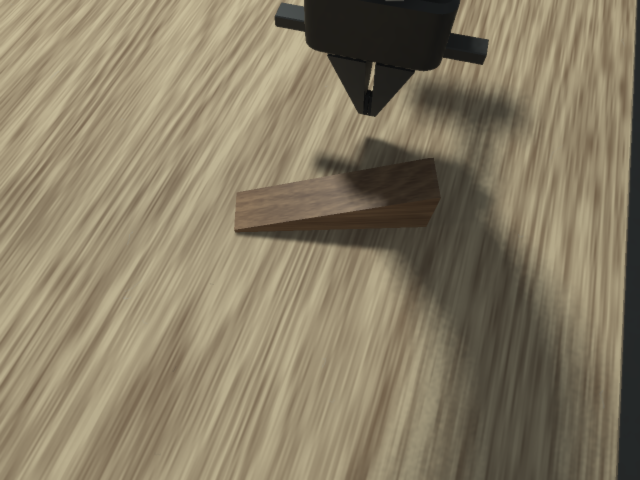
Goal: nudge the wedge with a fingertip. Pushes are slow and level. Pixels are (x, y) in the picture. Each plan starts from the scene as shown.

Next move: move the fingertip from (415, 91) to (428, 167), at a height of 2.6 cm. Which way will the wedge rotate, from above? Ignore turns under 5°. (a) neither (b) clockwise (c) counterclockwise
b

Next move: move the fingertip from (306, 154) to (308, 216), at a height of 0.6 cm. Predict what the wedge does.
It slides, and turns counterclockwise by about 30° (seen from above).

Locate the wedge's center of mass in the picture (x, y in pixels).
(357, 200)
